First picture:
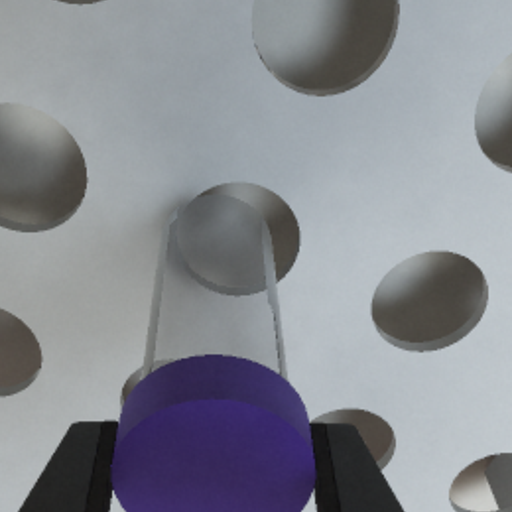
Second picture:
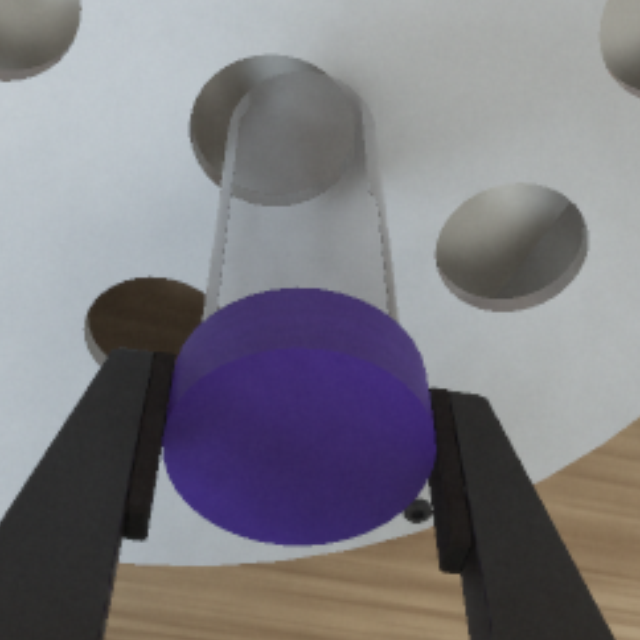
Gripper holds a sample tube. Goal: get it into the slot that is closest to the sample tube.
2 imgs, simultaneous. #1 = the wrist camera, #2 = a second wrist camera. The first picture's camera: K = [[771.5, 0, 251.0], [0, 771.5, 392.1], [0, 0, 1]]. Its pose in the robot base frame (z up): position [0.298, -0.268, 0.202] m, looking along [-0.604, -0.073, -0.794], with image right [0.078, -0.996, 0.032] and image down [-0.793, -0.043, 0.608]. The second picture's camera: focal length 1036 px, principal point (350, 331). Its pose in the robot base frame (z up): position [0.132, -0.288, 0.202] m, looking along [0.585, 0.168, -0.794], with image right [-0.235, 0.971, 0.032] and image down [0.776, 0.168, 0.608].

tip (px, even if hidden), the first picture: (216, 245)
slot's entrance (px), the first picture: (238, 241)
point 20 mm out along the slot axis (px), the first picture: (239, 283)
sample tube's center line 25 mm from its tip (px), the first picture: (215, 299)
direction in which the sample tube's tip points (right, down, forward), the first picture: [-0.03, -0.61, 0.79]
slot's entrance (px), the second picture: (273, 134)
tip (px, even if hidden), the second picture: (303, 139)
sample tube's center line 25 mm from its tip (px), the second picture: (302, 212)
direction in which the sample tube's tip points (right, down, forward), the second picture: [-0.03, -0.61, 0.79]
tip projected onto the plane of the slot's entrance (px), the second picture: (303, 136)
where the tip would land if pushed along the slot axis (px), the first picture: (216, 243)
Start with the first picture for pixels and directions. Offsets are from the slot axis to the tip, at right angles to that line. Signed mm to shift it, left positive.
-5.2 mm
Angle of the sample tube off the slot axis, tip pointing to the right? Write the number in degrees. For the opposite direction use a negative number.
0
